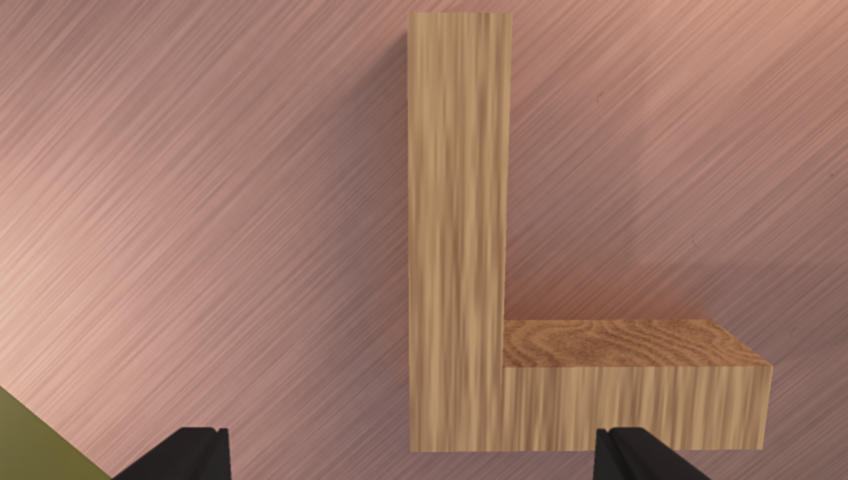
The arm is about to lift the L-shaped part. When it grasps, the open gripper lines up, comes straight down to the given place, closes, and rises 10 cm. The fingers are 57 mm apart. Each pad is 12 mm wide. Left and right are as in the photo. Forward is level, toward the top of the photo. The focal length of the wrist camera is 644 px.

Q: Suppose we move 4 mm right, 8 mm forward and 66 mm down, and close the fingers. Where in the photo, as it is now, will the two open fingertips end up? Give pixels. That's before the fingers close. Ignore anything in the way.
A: [318, 287] and [542, 288]

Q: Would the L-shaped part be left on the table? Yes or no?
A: No
